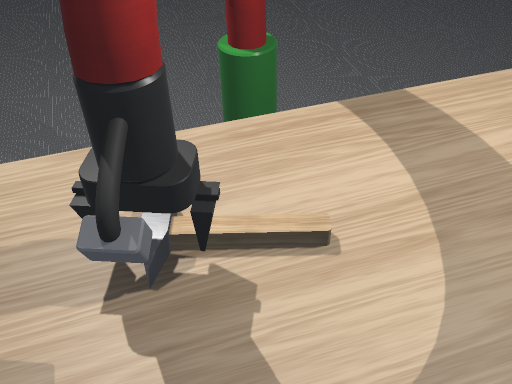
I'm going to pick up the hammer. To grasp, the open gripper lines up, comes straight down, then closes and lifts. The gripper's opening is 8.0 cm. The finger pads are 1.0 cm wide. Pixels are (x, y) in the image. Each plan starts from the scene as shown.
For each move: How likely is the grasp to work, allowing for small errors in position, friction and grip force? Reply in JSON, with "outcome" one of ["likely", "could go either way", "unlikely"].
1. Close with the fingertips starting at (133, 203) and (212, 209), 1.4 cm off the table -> {"outcome": "likely"}
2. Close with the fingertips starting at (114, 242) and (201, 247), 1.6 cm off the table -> {"outcome": "likely"}
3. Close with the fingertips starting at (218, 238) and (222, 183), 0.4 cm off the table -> {"outcome": "unlikely"}
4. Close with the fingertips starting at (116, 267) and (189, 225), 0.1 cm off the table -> {"outcome": "could go either way"}
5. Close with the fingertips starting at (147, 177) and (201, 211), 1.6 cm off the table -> {"outcome": "unlikely"}
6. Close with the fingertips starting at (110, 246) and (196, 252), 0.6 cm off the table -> {"outcome": "likely"}
